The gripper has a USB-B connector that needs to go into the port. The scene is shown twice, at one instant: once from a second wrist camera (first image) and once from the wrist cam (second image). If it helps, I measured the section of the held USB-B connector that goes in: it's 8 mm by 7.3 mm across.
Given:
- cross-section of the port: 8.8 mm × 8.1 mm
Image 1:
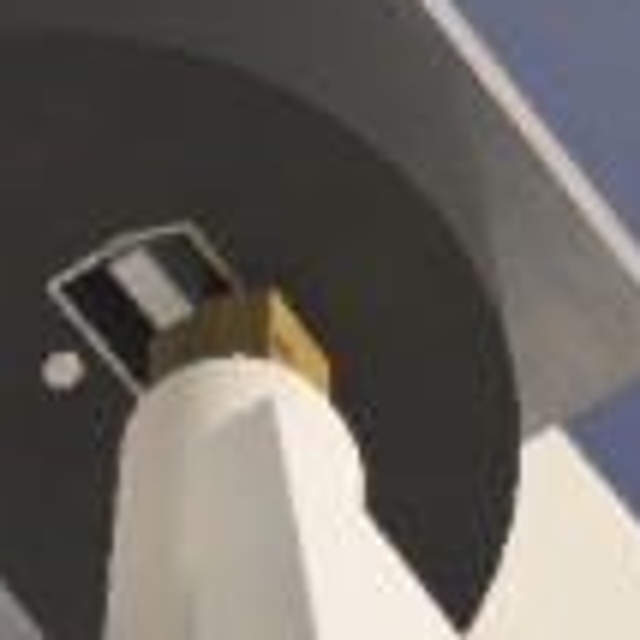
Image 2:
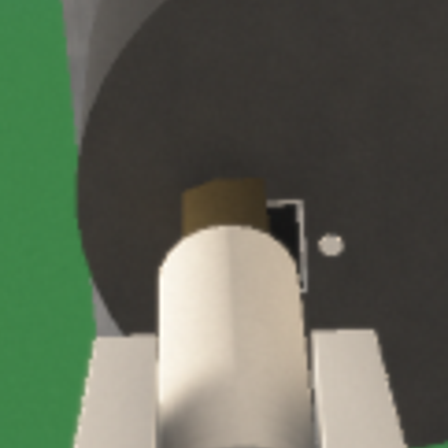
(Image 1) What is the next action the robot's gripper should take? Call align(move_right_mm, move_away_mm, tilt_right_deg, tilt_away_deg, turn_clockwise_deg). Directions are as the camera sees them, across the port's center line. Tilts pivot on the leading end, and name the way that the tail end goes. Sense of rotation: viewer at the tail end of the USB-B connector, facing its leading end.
align(-4.7, -2.3, 2, 2, -2)
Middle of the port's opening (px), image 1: (159, 305)
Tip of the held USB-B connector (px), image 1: (245, 355)
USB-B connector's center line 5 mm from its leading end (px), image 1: (244, 398)
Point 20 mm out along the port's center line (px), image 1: (161, 491)
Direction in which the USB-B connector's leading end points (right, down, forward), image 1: [0.06, -0.40, 0.92]
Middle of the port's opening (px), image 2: (256, 248)
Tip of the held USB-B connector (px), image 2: (224, 216)
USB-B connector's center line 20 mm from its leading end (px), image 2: (231, 340)
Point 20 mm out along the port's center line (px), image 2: (261, 364)
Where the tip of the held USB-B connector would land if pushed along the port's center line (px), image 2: (223, 206)
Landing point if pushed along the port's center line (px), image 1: (244, 338)
